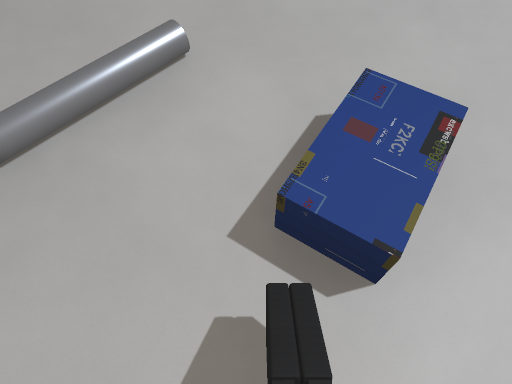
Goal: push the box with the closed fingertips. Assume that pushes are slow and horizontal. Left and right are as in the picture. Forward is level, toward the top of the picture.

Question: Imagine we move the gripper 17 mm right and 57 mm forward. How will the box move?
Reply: It slides, and turns clockwise by about 20° (seen from above).
